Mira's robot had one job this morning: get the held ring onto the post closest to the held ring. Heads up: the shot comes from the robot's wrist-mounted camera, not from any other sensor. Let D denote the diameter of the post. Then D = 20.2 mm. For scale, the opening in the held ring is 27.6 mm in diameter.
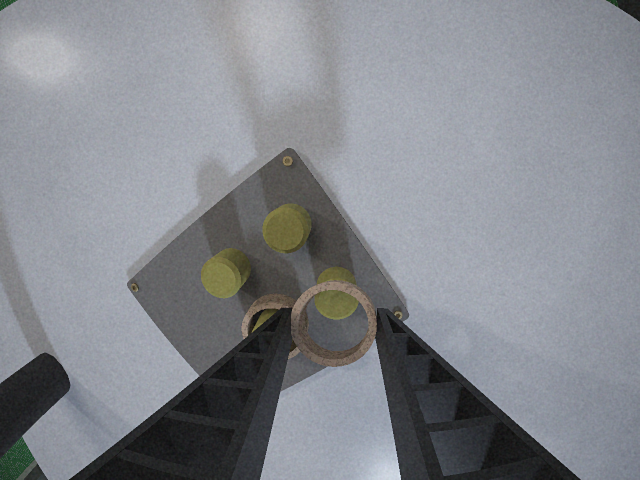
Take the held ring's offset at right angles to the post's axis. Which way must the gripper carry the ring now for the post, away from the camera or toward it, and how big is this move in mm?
Toward the camera, 4 mm.

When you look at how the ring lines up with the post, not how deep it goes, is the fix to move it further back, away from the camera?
No

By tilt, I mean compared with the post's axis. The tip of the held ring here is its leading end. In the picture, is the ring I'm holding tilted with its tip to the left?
No

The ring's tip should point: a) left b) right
a

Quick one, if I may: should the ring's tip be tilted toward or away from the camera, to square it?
Toward

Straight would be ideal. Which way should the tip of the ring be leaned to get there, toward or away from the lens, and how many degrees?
Toward the lens, 16°

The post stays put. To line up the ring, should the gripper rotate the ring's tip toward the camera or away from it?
Rotate the tip 16° toward the camera.
